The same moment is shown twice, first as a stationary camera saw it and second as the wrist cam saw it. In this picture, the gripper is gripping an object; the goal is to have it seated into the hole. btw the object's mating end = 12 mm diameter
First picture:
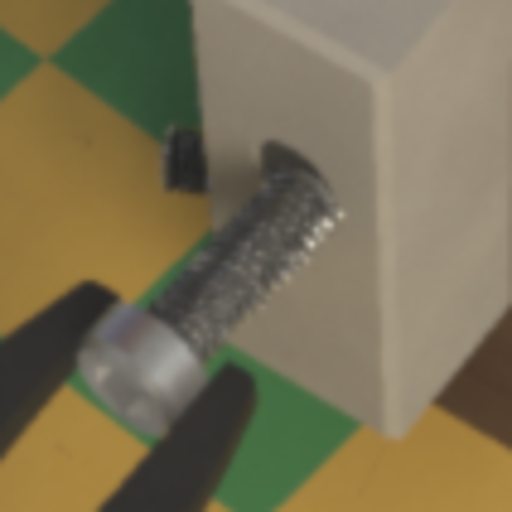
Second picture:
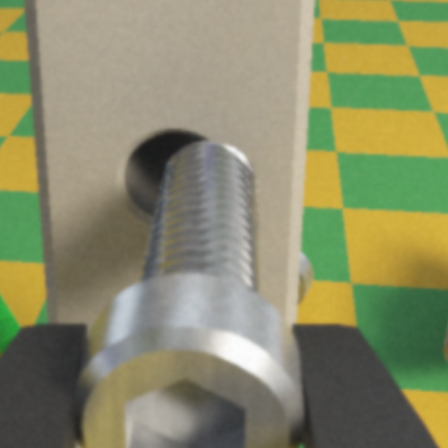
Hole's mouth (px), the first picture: (292, 176)
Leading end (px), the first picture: (311, 196)
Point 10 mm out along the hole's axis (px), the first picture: (250, 225)
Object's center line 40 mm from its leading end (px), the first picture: (125, 388)
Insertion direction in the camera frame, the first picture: [0.60, -0.74, 0.30]
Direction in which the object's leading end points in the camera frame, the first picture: [0.65, -0.70, 0.28]
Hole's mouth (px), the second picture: (173, 180)
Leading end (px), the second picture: (209, 182)
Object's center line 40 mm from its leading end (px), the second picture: (186, 425)
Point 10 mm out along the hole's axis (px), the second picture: (172, 222)
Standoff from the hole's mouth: 1.4 mm
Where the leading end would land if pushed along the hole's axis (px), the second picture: (209, 177)
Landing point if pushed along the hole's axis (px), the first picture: (317, 189)

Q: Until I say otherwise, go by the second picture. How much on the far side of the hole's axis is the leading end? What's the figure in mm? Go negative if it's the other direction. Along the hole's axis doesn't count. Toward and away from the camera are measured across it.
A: -0.5

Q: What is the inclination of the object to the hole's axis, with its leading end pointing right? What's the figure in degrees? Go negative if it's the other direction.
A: 4

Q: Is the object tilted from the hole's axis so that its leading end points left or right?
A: Right

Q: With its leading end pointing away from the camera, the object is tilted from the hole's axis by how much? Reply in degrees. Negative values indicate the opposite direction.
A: 0

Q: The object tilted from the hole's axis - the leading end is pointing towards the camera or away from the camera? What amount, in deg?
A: 0 degrees

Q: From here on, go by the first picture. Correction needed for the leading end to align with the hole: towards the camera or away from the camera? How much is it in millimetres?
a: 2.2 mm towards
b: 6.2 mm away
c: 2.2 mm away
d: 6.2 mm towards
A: c
